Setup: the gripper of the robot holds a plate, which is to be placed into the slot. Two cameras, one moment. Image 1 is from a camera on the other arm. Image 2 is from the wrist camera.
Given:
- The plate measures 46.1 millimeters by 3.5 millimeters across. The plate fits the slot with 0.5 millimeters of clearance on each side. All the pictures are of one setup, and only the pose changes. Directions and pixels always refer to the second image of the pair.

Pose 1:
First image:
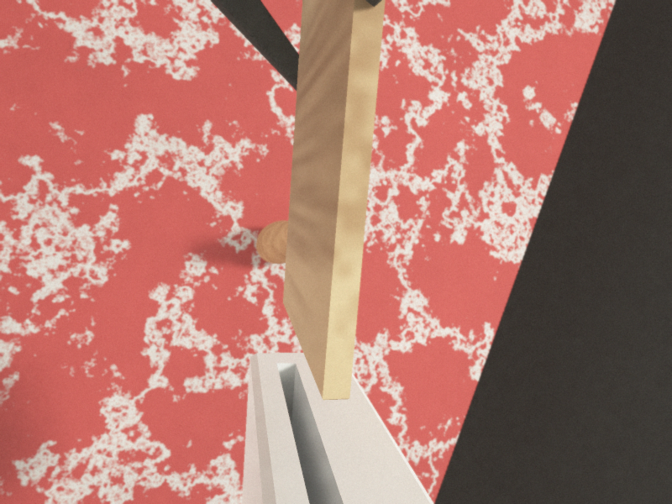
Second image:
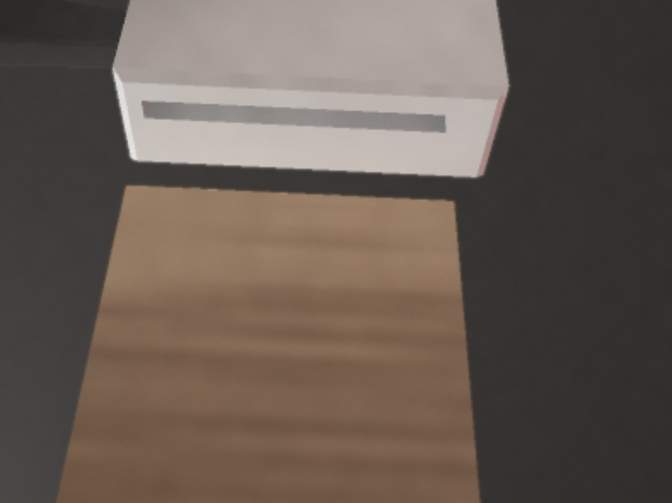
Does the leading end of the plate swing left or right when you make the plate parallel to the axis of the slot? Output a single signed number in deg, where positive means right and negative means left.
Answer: 0

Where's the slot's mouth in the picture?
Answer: [295, 116]

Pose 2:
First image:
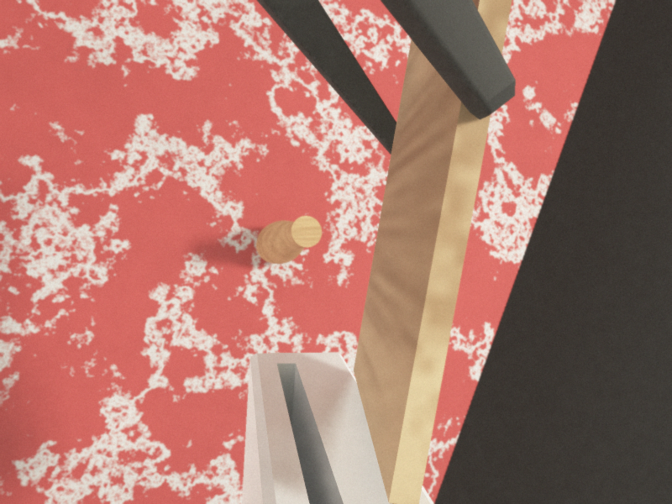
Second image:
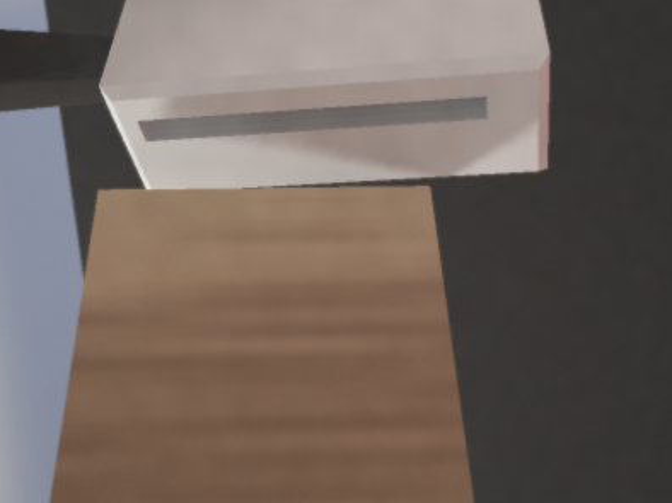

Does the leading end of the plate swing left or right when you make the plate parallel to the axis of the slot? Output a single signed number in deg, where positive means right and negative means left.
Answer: 5

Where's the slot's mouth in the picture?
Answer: [309, 120]

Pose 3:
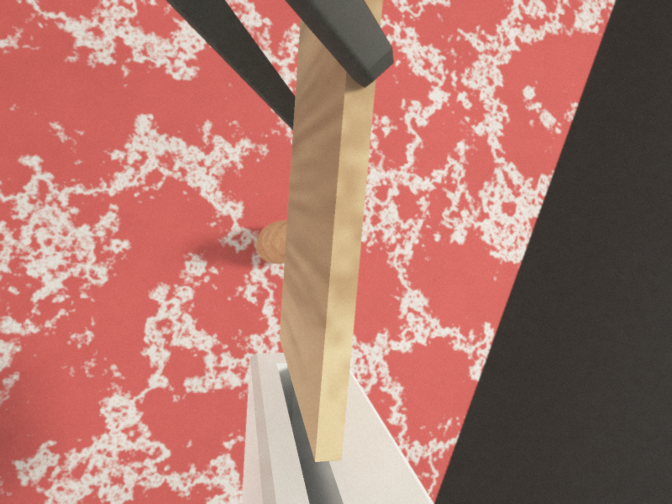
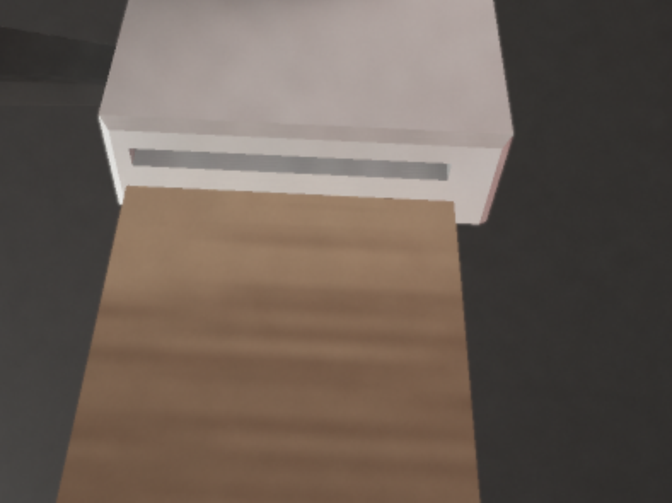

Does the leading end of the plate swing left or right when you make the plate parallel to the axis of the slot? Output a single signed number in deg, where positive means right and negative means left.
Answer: 0

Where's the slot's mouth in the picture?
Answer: [289, 164]

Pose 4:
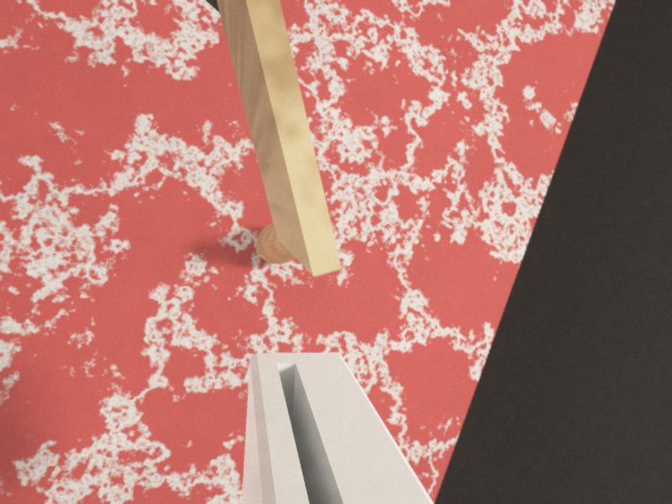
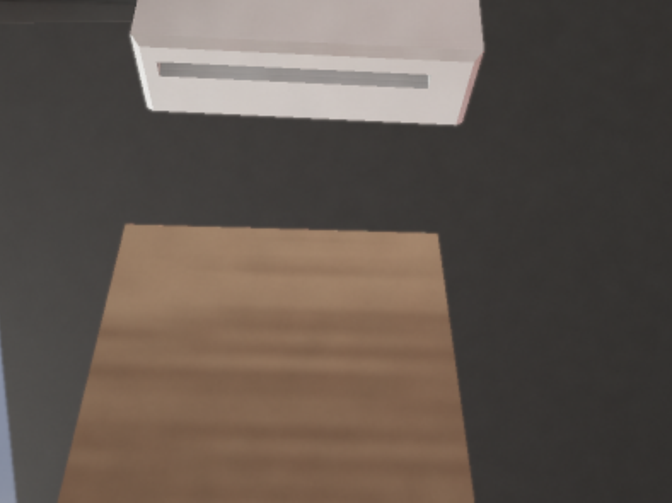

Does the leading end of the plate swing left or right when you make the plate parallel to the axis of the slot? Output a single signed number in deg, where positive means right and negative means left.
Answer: 1

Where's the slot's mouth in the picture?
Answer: [293, 75]
